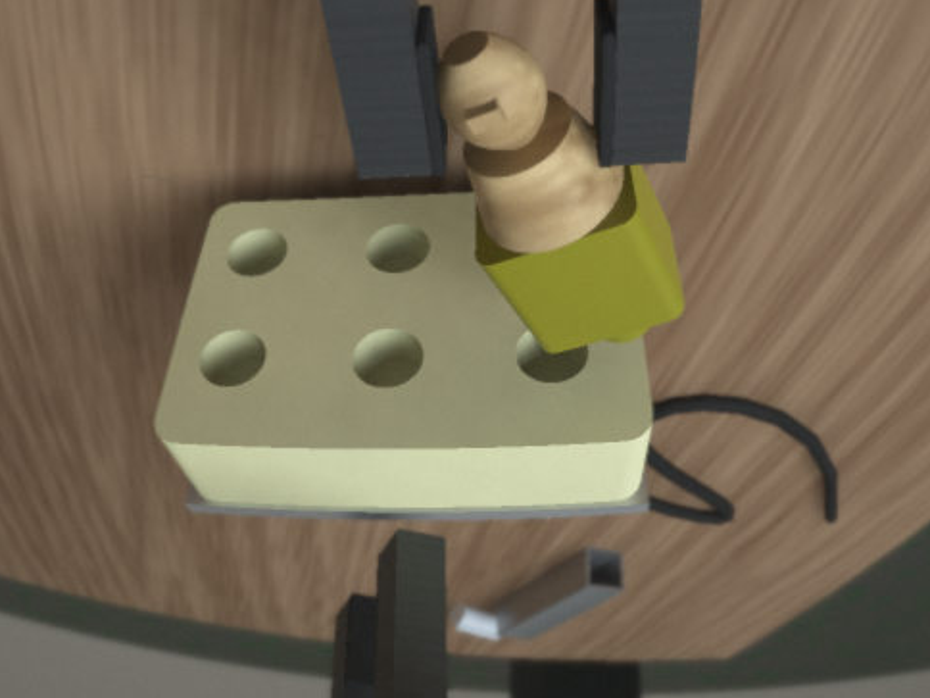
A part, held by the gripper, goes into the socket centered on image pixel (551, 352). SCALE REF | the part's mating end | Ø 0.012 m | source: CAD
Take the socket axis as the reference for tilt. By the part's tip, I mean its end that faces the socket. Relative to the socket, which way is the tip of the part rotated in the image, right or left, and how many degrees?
Right, 21 degrees

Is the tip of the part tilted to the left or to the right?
The tip is tilted to the right.

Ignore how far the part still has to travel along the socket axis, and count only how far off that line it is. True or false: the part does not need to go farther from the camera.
True

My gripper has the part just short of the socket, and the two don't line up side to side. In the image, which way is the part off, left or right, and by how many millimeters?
Right, 13 mm

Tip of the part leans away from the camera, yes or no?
Yes

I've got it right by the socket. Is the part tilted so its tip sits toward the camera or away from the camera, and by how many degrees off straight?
Tip away from the camera, 4°

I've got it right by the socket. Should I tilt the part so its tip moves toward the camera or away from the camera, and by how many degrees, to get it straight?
Tip toward the camera, 4°
